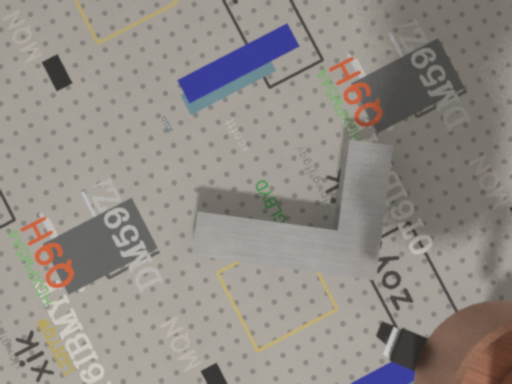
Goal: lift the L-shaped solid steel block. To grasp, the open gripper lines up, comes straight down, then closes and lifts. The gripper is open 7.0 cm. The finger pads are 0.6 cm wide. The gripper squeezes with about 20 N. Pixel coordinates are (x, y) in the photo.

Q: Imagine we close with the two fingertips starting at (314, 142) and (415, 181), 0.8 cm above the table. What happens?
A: It swings in the fingers, since they grip too far from its center of mass.
